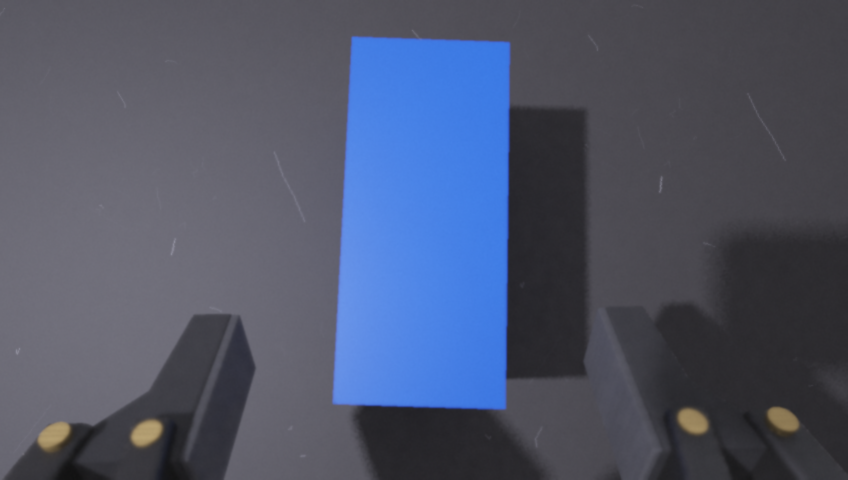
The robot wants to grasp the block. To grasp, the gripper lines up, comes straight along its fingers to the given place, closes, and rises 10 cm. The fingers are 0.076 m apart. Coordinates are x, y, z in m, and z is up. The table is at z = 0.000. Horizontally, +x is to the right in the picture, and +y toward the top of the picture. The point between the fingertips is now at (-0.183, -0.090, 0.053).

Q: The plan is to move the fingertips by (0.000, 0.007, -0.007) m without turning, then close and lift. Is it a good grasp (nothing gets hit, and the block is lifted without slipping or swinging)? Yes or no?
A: Yes

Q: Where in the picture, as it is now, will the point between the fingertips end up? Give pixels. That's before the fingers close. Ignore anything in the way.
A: (420, 308)

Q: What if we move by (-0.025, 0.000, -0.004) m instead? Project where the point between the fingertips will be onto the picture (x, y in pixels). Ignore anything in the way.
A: (309, 337)
